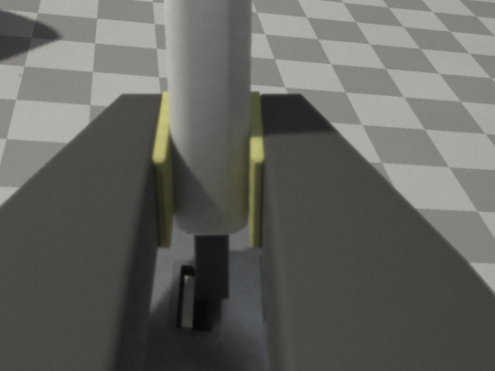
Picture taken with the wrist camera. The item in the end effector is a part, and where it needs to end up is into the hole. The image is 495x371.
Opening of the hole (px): (195,297)
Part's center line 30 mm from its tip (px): (210,81)
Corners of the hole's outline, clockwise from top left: (180,264), (213,268), (212,332), (175,328)
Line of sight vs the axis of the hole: 46°
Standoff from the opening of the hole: 1.5 mm
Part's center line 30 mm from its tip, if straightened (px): (248,82)
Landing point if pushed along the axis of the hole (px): (211,277)
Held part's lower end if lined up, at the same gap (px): (197,289)

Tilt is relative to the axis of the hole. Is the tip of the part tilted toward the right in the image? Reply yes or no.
yes

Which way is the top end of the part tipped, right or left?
It's tipped left.

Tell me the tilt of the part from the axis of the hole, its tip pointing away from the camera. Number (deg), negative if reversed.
1

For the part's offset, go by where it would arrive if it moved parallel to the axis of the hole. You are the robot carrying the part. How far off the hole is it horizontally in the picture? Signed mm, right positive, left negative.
+1.7 mm

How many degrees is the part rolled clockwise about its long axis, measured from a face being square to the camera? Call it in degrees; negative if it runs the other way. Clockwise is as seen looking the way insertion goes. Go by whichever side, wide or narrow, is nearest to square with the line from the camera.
2

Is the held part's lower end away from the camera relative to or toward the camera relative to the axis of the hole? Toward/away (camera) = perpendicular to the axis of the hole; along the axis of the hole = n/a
Away

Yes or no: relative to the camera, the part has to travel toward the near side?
Yes
